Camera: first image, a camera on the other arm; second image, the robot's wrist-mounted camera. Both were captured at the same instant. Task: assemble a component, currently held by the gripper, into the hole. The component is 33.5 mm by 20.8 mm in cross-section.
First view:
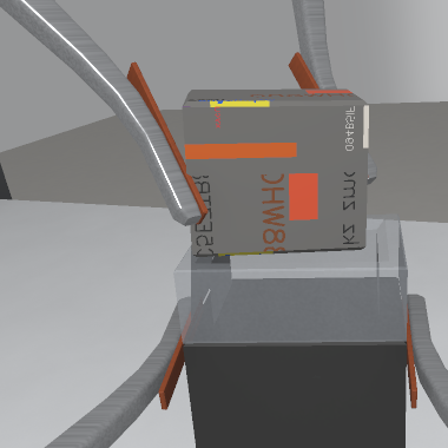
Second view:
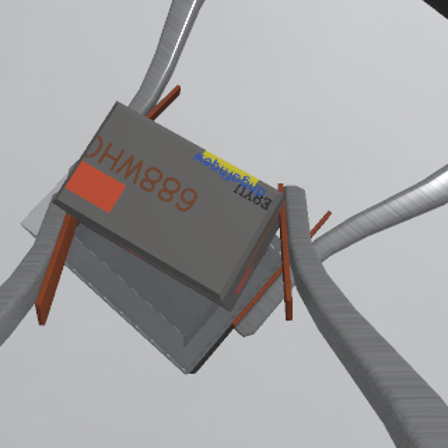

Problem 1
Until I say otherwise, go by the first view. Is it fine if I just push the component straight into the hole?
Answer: Not yet. Swing the component's back end 2.2 degrees to the left and 2.1 degrees nearer to the camera, pivoting on its leading end. Roll it 10.7 degrees clockwise, as seen from its back end. Move the component 4.3 mm to the right and 5.0 mm further from the camera. Then push it straight in.

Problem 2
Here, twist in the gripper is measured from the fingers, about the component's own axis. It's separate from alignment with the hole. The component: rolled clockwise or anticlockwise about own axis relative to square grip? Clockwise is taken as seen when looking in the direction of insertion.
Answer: clockwise

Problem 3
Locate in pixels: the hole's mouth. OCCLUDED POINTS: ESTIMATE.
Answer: (297, 239)

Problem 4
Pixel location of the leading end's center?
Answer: (277, 238)

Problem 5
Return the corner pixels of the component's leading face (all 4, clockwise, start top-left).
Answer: (200, 227), (345, 222), (360, 249), (197, 257)

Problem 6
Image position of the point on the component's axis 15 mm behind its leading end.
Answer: (275, 167)

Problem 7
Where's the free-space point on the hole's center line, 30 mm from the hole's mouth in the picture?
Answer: (289, 99)

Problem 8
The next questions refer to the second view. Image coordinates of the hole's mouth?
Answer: (155, 235)

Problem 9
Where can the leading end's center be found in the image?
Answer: (185, 225)

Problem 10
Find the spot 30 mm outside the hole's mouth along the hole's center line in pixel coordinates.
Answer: (138, 207)

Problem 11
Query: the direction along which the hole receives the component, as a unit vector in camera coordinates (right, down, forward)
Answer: [-0.01, 0.26, 0.96]

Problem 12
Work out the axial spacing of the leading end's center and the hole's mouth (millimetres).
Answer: 2.4

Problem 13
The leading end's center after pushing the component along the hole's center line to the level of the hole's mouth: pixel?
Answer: (186, 227)

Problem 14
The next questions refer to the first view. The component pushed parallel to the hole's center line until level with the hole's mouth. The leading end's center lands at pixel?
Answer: (277, 248)
